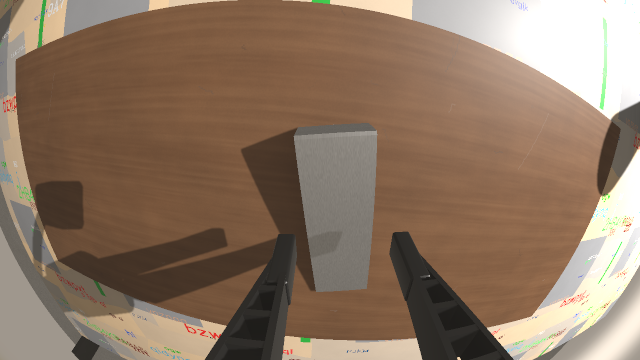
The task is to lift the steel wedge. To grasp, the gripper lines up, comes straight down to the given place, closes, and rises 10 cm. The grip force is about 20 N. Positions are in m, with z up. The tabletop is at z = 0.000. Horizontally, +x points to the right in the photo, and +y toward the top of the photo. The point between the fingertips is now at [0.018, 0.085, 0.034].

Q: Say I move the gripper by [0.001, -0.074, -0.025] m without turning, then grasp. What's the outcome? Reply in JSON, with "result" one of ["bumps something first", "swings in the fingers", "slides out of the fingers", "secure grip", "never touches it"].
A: {"result": "never touches it"}

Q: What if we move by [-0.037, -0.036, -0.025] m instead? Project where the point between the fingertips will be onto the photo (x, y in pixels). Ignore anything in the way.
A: [282, 264]

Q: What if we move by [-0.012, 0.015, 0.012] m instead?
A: [320, 235]

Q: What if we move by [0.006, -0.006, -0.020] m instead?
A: [351, 231]
